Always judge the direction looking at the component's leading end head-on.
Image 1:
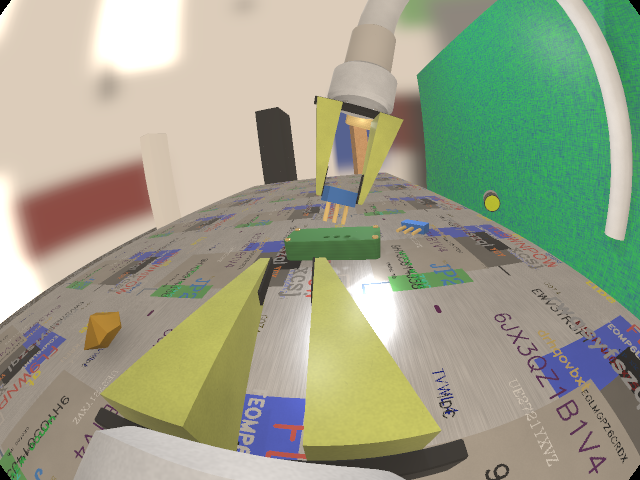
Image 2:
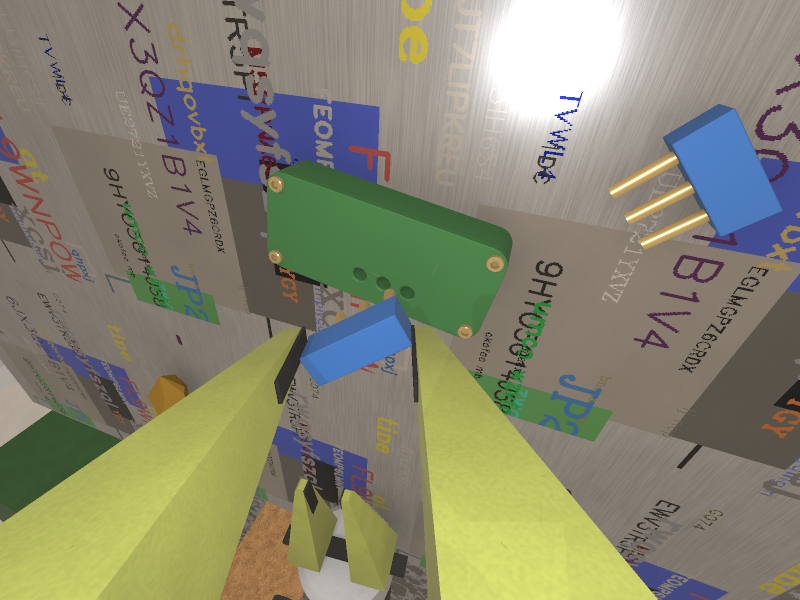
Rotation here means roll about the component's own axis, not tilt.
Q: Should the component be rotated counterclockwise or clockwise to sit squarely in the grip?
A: Counterclockwise
